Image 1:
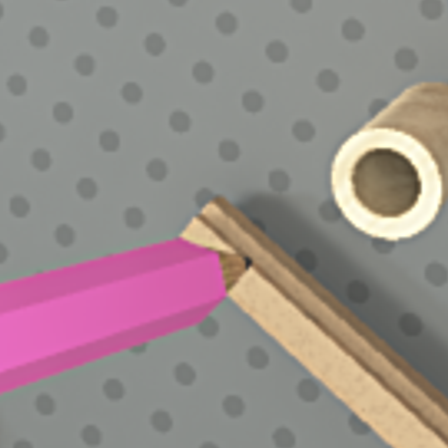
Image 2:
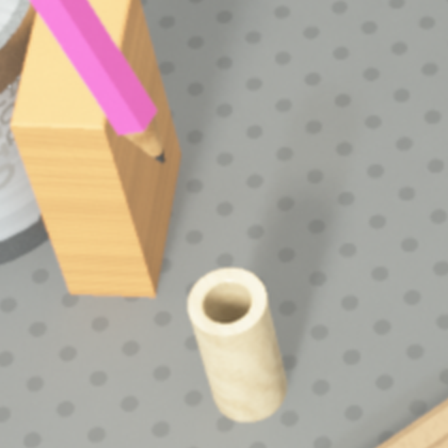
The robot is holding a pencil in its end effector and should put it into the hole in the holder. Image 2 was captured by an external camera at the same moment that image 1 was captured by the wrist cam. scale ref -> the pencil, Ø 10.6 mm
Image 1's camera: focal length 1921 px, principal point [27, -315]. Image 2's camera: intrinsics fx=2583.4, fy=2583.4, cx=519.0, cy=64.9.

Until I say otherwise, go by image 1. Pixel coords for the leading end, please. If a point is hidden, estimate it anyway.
[248, 262]

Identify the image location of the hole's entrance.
[386, 183]

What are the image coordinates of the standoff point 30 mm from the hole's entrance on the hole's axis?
[339, 231]

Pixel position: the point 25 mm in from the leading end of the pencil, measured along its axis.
[170, 286]

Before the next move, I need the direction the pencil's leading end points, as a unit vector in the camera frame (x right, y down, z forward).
[0.49, 0.14, 0.86]

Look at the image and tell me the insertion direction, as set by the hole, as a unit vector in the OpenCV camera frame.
[0.40, 0.00, 0.92]

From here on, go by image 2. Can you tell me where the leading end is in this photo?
[162, 161]

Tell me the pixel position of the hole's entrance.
[227, 301]

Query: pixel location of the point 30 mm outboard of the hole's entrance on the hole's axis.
[208, 231]

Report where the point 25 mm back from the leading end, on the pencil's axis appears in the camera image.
[123, 99]

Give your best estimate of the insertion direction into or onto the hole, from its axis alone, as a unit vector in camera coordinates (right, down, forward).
[0.05, 0.59, 0.80]

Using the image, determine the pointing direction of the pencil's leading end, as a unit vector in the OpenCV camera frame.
[0.21, 0.53, 0.82]

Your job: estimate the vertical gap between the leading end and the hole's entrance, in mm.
62

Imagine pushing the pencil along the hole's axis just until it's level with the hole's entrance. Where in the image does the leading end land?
[205, 314]

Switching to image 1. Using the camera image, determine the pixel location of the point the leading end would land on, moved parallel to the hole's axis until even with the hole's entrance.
[360, 158]

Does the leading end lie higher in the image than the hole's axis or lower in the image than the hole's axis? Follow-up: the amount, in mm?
4 mm higher

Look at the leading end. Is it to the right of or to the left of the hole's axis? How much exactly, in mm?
4 mm left

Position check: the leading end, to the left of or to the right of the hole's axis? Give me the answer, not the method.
Left

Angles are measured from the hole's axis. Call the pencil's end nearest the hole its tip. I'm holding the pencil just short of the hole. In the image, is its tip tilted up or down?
Down

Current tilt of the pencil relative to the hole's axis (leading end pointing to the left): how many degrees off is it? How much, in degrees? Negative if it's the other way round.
-6

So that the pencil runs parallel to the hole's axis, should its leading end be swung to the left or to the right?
Left

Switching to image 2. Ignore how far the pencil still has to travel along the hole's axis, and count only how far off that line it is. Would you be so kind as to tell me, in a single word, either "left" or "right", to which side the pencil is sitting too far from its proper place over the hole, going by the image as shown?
left

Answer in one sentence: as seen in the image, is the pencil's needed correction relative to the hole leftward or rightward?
Its needed correction is rightward.
